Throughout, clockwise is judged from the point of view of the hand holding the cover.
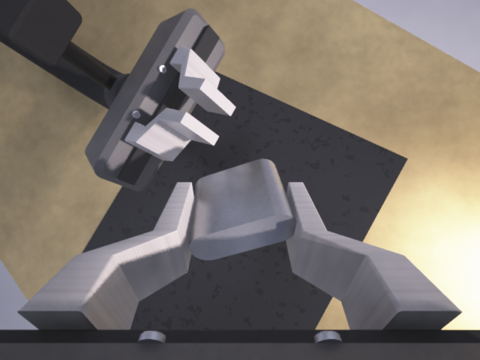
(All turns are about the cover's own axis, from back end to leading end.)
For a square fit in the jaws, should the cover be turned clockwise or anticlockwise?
Clockwise
